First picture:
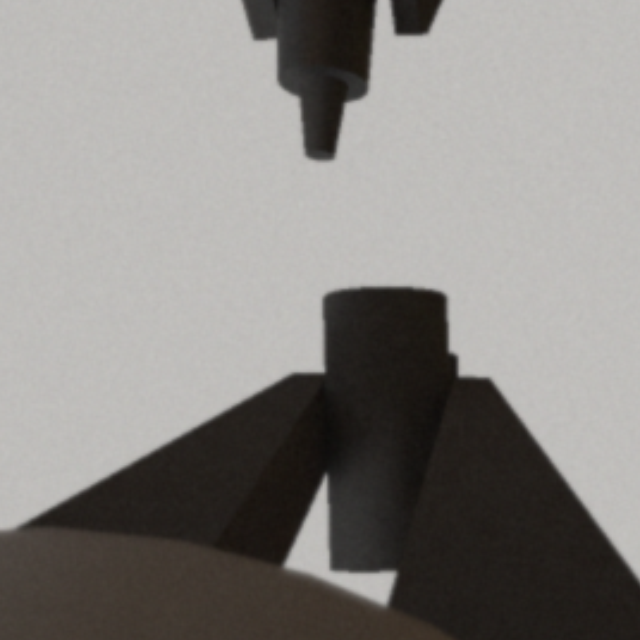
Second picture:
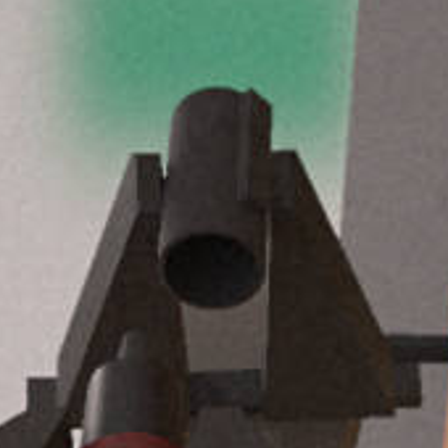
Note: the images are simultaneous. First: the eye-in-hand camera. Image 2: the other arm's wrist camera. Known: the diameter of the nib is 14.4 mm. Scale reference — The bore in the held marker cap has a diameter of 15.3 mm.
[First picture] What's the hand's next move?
Tilt the held marker cap's back end 4° left and 4° towards the camera, pivoting on its leading end. Shift the held marker cap 10 mm left and 6 mm away from the camera. Then guide it straight on.
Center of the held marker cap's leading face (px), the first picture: (385, 296)
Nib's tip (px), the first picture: (319, 155)
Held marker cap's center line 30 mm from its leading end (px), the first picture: (391, 512)
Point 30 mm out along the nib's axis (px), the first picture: (309, 361)
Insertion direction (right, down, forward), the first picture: [0.02, -0.99, 0.11]
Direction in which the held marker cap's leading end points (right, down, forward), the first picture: [-0.03, -1.00, 0.02]
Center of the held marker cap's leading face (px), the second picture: (211, 271)
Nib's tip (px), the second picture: (137, 342)
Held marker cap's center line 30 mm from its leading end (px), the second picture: (217, 154)
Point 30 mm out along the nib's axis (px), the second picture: (141, 221)
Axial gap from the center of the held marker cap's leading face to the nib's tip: 21 mm
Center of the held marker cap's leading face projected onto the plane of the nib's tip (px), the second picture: (214, 359)
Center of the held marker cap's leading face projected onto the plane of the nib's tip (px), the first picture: (391, 149)
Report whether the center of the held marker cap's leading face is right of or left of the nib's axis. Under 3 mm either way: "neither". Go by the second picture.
Right
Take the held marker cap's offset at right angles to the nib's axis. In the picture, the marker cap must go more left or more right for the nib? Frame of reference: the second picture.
More left
